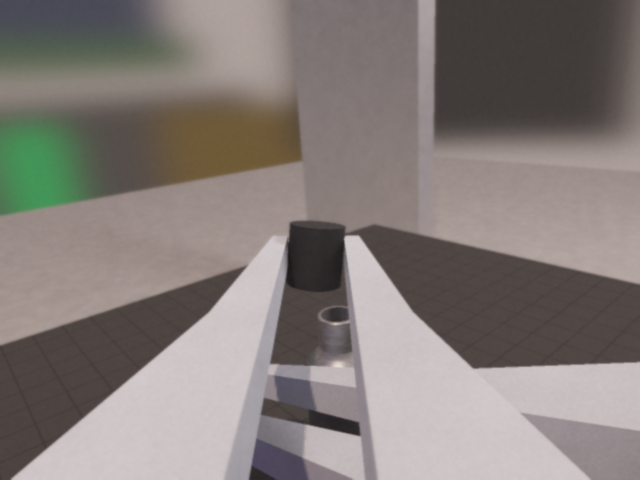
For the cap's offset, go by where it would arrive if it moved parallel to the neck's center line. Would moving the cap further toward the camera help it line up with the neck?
No

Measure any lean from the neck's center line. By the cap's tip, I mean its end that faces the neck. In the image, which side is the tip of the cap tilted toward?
Left

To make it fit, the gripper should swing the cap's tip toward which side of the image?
Right

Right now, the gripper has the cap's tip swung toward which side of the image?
Left

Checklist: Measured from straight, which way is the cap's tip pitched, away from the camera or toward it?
The tip is pitched 8° toward the camera.

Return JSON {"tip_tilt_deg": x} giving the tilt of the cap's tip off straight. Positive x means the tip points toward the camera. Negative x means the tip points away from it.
{"tip_tilt_deg": 8}

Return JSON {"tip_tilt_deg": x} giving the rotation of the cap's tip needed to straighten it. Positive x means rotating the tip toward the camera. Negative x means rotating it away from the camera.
{"tip_tilt_deg": -8}

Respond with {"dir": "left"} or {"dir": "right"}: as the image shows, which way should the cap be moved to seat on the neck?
{"dir": "right"}

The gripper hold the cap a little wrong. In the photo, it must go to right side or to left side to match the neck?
Right side

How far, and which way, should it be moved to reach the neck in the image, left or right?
7.7 mm right
